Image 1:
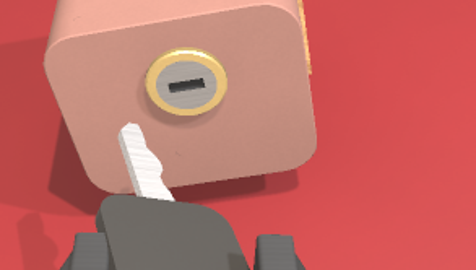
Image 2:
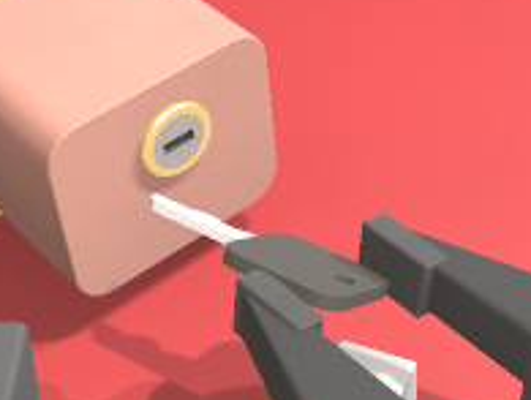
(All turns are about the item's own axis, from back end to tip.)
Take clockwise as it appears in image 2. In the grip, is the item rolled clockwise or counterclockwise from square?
Clockwise
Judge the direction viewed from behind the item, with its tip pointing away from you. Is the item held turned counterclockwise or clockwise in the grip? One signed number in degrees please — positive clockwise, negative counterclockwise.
23
